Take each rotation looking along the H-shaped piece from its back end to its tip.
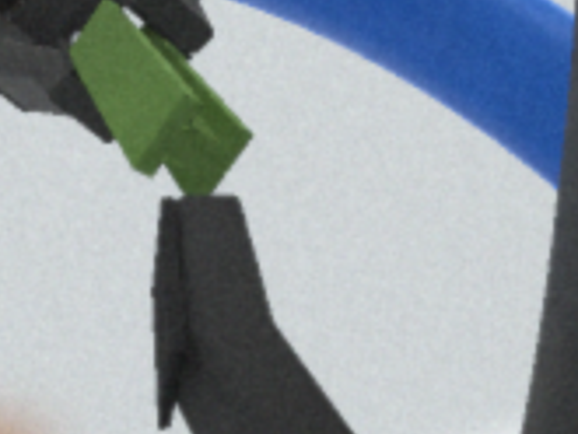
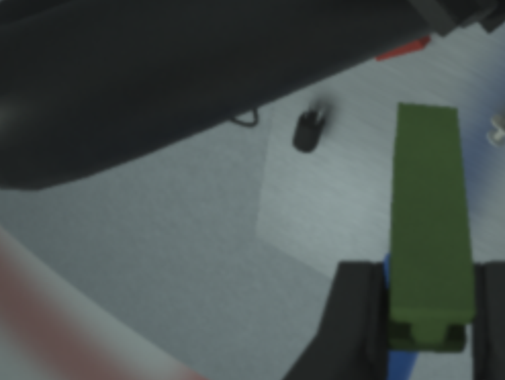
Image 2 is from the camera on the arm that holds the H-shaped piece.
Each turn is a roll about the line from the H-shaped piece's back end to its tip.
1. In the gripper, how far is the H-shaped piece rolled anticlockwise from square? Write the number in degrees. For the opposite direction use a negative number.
-8
